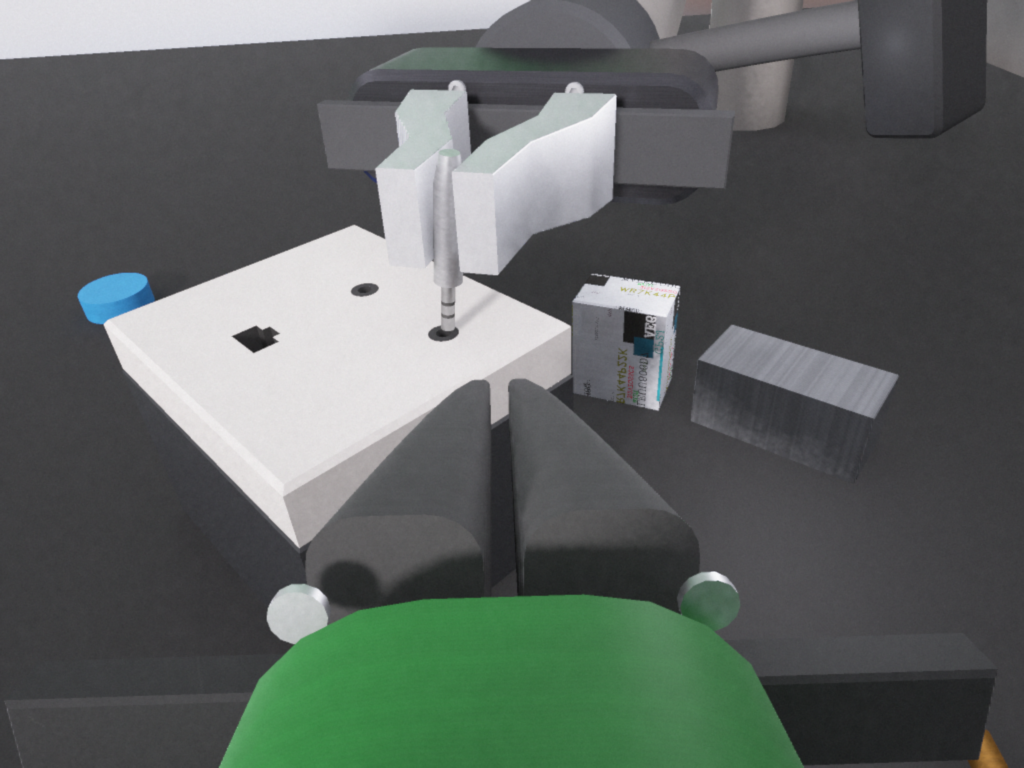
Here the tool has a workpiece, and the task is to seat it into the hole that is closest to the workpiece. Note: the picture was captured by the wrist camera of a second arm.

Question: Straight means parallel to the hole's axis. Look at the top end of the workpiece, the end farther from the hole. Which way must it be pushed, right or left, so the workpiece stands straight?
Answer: Left
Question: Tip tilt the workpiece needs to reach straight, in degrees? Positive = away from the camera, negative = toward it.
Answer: -2.6°
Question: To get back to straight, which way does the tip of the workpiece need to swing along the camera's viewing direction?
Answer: Toward the camera
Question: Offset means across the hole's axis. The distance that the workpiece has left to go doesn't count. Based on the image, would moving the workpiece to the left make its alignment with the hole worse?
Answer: No
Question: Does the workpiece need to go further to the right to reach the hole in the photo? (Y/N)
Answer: N
